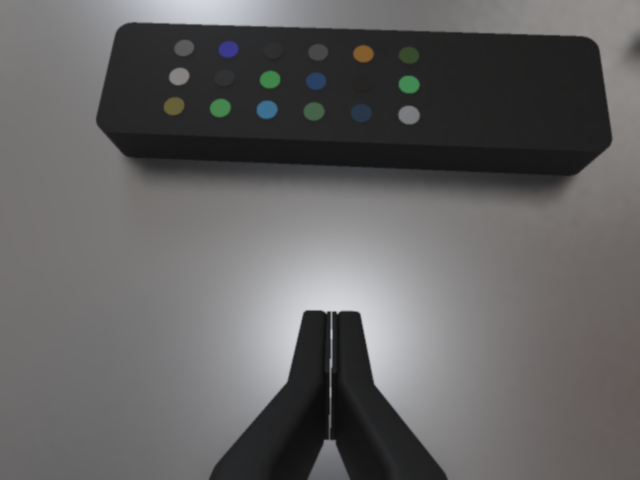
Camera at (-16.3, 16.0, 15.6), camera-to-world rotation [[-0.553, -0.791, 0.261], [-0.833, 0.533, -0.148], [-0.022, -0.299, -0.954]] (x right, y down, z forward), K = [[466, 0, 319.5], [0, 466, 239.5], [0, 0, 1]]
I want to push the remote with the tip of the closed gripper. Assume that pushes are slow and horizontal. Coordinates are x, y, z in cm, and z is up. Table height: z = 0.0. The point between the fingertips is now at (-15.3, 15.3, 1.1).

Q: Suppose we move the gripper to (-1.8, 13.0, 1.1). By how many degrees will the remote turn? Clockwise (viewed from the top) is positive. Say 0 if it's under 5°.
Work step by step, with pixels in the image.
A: The push goes from (331, 342) to (185, 14).
In the image, it goes mostly up.
The center of mass is at (349, 98).
The push's line passes left of the center of mass.
Pushing up, left of the center of mass, turns it clockwise.
Answer: 33

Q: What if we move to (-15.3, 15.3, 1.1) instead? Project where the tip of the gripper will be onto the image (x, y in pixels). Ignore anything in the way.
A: (331, 342)
